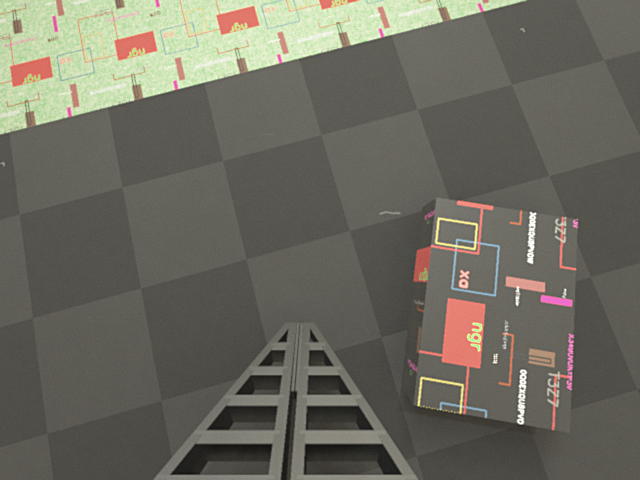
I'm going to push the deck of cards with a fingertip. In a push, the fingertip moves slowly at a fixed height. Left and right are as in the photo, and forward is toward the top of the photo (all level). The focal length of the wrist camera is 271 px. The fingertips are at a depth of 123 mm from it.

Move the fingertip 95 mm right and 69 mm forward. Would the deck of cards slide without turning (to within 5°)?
No

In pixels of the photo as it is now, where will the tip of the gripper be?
(496, 179)

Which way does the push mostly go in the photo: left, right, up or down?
right
